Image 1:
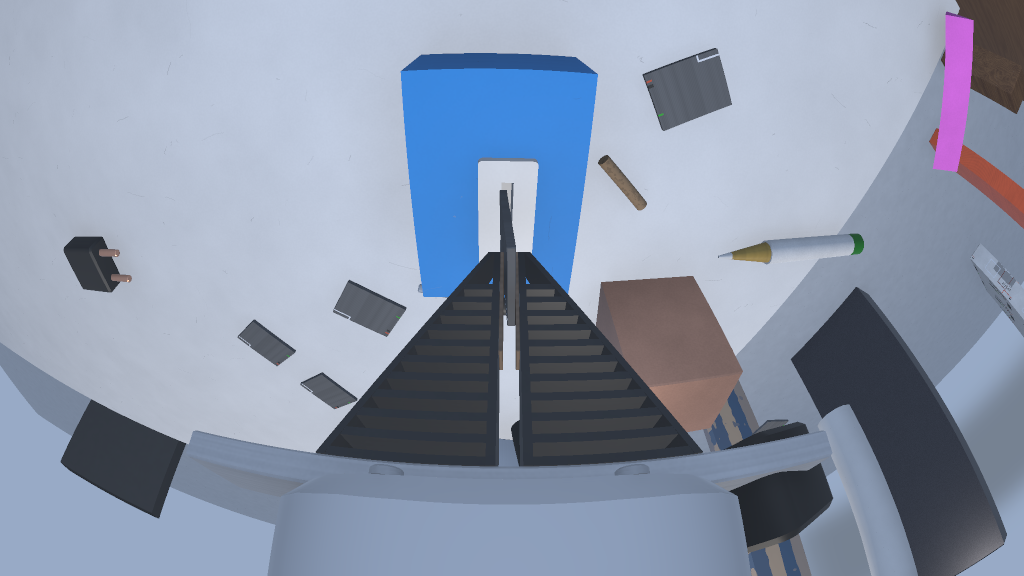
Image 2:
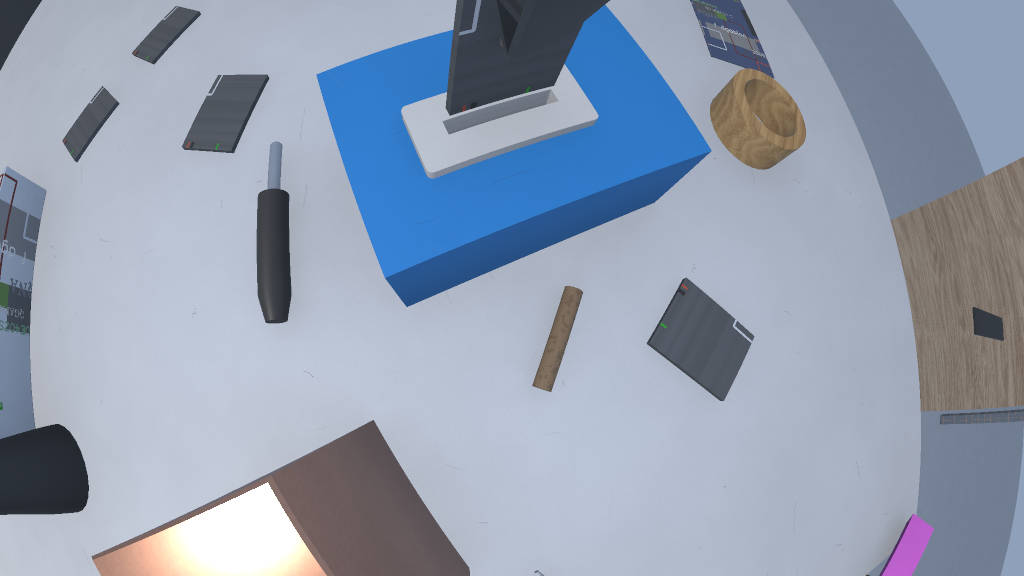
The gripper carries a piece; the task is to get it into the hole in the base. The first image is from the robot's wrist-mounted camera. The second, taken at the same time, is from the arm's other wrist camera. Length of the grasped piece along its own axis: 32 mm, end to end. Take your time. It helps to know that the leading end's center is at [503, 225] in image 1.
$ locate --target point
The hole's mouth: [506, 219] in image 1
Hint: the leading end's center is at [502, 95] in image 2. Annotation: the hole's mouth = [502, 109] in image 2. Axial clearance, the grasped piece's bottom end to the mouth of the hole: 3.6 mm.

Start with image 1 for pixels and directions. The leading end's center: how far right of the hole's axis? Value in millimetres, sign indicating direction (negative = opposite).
-1
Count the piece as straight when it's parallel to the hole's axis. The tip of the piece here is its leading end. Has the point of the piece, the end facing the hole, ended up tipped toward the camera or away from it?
Away from it
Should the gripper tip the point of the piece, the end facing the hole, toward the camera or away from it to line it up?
Toward the camera
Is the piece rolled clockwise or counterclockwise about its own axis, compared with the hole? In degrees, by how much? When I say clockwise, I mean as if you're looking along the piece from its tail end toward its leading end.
Counterclockwise, 2 degrees
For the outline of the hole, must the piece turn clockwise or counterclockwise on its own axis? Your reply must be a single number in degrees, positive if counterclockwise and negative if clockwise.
-2
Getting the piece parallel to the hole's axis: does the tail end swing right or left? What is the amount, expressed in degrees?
Left, 2 degrees
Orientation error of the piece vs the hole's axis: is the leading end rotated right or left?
Left
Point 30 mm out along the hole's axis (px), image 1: [509, 280]
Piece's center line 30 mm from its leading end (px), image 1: [510, 285]
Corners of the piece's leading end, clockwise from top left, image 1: [499, 189], [506, 189], [507, 258], [500, 258]
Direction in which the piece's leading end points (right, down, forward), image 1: [-0.07, -0.60, 0.80]
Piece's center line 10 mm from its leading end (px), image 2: [511, 64]
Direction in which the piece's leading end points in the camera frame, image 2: [-0.18, 0.20, 0.96]
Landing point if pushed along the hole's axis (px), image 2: [500, 106]
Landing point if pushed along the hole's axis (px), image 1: [503, 219]
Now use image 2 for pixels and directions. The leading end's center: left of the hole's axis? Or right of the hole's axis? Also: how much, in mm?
Left, 1 mm
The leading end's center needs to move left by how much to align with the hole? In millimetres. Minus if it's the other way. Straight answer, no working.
-1
